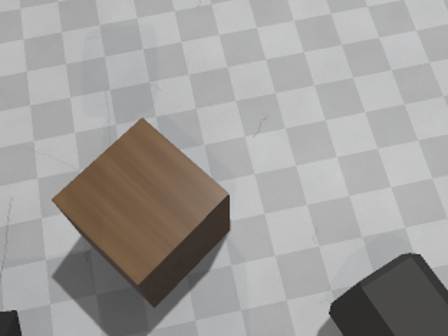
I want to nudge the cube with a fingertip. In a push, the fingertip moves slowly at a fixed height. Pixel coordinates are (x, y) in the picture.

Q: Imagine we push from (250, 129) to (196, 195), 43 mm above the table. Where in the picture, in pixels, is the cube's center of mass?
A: (148, 216)

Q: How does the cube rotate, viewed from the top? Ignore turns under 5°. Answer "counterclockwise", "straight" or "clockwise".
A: clockwise
